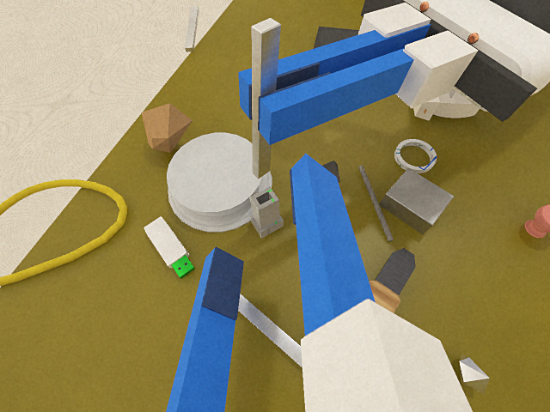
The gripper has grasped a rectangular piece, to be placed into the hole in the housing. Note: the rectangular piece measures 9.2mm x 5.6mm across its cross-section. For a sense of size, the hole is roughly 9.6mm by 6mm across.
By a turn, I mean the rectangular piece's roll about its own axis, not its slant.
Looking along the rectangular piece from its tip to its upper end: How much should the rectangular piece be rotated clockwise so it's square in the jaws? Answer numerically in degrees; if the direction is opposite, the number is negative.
-13
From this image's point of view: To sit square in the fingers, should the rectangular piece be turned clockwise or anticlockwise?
clockwise
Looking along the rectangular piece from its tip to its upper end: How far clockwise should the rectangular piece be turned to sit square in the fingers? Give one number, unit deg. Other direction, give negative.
-13
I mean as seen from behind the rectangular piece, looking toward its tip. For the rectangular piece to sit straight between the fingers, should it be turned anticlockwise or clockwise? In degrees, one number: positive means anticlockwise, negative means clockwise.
-13
